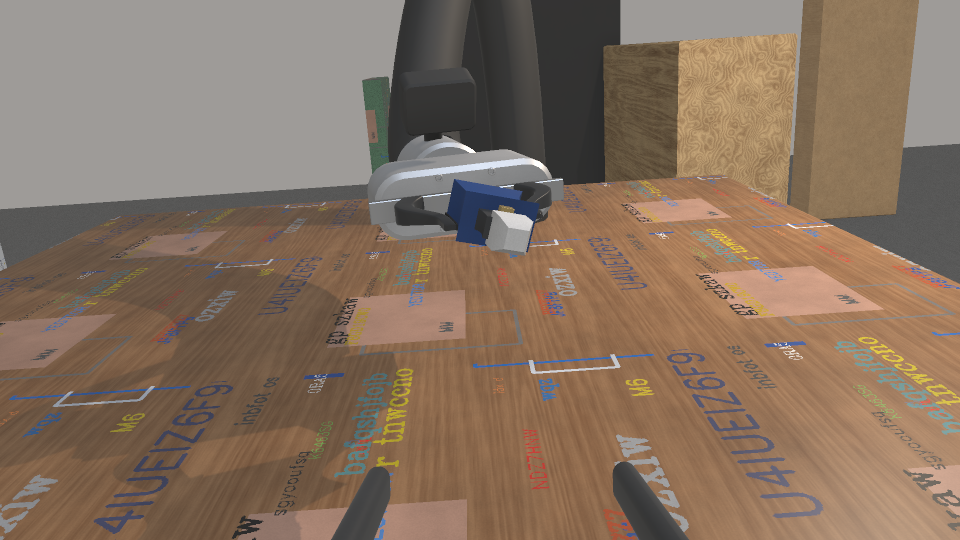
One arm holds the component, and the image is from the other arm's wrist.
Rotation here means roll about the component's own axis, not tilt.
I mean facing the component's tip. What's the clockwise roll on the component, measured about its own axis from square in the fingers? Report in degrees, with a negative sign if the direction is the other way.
16.9
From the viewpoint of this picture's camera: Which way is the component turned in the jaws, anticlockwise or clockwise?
Clockwise
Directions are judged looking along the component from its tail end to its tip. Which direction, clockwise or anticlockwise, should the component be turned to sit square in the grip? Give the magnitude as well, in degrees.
16.9° clockwise
